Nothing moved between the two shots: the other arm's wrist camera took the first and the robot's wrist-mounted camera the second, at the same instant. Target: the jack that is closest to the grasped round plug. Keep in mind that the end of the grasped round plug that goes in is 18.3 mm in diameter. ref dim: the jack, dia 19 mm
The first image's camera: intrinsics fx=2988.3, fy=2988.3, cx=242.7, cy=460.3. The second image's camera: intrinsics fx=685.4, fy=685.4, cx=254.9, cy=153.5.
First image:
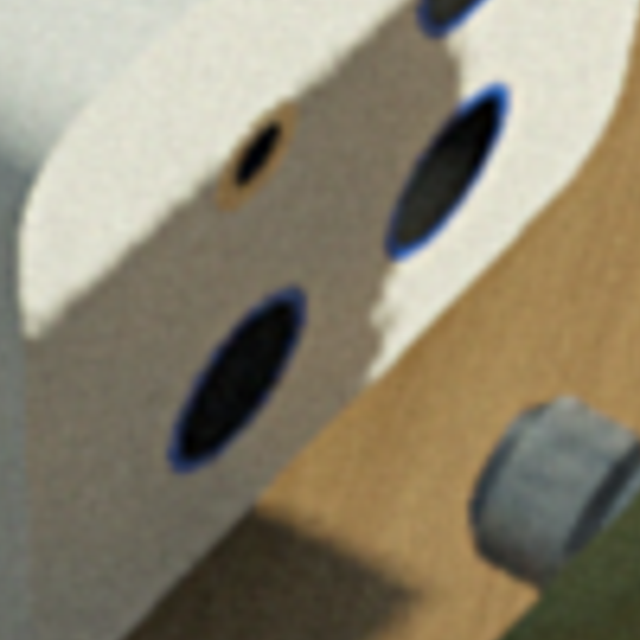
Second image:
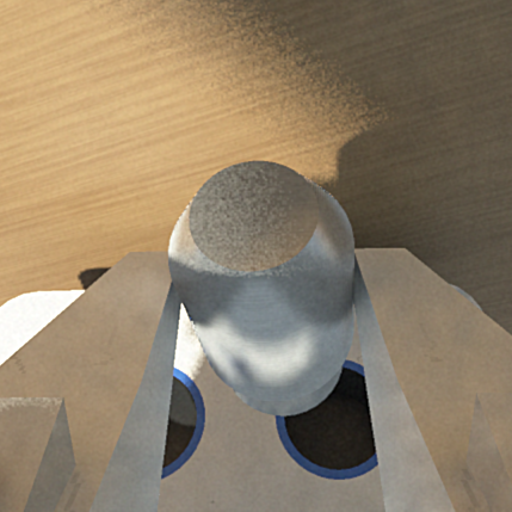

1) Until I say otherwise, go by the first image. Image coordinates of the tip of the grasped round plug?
[502, 464]
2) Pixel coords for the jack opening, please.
[238, 381]
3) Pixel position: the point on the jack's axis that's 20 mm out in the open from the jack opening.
[399, 491]
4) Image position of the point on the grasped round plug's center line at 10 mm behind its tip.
[589, 514]
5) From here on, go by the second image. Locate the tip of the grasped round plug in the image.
[284, 360]
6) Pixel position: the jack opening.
[335, 415]
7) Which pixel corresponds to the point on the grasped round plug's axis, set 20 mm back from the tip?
[272, 305]
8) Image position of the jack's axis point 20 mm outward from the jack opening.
[339, 372]
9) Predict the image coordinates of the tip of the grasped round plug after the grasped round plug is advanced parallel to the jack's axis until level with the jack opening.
[287, 418]
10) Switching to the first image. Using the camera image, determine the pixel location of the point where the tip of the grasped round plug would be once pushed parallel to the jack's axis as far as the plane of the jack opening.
[293, 324]
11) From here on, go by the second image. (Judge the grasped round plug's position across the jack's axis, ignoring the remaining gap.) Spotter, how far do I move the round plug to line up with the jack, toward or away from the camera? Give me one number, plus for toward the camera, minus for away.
-1 mm
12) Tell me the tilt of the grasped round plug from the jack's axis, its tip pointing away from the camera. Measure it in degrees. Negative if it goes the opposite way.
+3
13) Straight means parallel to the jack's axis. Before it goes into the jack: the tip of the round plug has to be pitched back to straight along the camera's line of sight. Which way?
Toward the lens
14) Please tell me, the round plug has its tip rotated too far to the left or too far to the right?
Too far to the right.
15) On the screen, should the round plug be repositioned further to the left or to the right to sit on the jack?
It should be repositioned further to the right.
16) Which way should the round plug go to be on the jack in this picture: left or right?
right
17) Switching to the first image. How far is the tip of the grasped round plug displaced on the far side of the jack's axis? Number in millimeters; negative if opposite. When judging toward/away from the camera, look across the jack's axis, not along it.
+4
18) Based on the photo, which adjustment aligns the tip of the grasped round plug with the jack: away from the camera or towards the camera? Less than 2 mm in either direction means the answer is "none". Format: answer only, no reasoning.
towards
